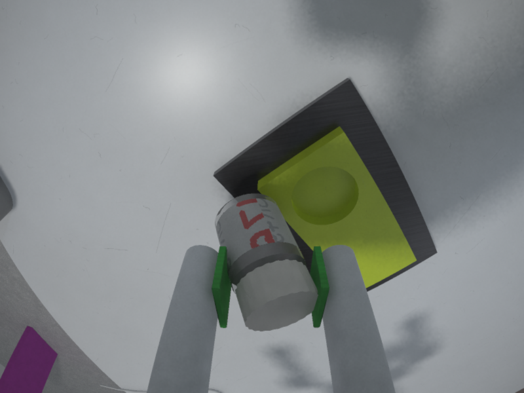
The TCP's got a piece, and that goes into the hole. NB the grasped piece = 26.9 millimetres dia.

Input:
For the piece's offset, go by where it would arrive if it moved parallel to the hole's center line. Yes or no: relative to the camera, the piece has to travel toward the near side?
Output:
Yes
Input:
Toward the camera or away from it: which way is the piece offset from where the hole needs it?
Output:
Away
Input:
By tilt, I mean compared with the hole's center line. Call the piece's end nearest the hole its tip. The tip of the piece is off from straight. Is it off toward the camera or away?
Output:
toward
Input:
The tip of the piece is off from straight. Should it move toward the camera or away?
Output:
away
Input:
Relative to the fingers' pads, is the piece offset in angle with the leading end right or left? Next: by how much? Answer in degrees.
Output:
17.9° left
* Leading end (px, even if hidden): [246, 215]
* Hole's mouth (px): [325, 197]
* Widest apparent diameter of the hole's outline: 68 px
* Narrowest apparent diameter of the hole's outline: 57 px
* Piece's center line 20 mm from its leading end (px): [260, 252]
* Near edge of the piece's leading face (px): [242, 195]
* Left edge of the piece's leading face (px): [219, 224]
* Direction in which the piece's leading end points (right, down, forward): [-0.31, -0.63, 0.71]
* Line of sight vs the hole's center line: 33.7°
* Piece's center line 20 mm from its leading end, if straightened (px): [242, 248]
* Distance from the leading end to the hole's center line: 33.9 mm
